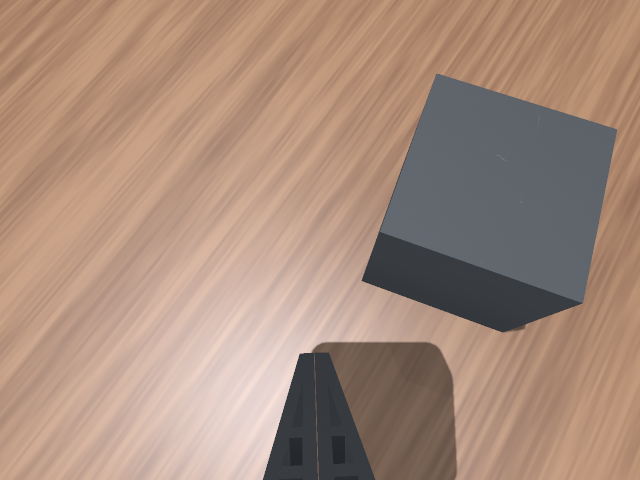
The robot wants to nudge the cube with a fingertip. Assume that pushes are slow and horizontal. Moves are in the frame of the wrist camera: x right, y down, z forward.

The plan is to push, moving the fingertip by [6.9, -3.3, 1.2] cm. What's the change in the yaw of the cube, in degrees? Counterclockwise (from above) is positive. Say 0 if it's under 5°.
34

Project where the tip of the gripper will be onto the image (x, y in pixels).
[550, 250]

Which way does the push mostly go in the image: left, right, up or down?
right

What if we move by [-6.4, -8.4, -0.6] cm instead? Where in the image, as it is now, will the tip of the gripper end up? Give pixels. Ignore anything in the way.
[67, 54]

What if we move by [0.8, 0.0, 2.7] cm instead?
[341, 348]

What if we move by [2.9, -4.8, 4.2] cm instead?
[397, 204]
